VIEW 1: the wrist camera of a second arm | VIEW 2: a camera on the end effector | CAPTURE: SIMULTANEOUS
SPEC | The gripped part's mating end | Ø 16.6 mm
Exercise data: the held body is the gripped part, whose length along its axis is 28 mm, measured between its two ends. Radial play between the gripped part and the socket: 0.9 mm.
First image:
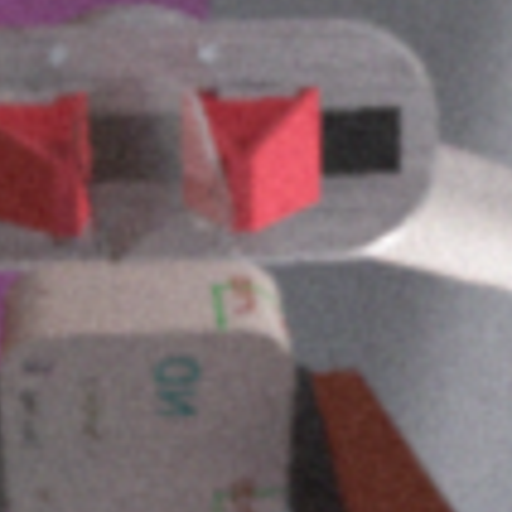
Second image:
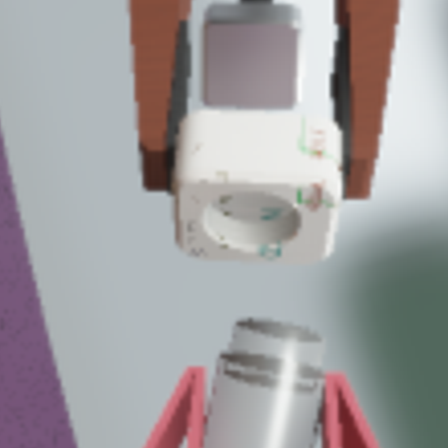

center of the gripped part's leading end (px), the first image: (175, 265)
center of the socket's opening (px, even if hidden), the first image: (136, 366)
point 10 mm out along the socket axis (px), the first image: (134, 322)
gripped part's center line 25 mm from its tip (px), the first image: (141, 139)
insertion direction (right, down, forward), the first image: [0.02, 0.41, -0.91]
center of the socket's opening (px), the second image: (252, 221)
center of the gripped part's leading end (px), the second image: (280, 330)
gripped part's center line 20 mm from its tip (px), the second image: (258, 439)
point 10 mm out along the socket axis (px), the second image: (249, 265)
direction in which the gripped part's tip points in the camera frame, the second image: [0.19, -0.96, 0.19]
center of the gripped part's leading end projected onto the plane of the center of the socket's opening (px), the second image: (283, 223)
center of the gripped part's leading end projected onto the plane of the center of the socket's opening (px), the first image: (187, 365)
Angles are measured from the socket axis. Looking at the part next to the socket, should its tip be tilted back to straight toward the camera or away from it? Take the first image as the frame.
Its tip should be tilted back toward the camera.
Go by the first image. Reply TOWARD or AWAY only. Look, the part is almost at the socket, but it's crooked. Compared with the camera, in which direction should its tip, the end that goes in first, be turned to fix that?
TOWARD
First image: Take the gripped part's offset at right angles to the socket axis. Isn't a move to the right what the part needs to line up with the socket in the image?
No
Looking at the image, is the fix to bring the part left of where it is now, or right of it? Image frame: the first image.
The fix is to bring it left.
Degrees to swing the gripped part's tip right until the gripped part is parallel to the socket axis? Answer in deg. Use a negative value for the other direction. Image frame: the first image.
-7
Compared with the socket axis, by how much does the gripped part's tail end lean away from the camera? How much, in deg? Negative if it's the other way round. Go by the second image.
19
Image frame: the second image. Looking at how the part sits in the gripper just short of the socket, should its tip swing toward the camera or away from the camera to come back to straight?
Its tip should swing 19° away from the camera.
